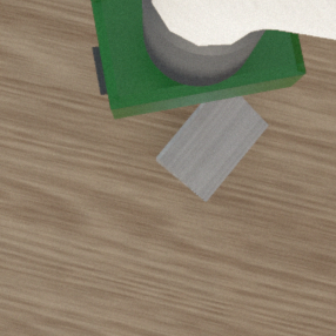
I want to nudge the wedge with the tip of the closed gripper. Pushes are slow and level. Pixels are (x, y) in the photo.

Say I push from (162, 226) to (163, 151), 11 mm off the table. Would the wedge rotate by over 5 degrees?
Yes
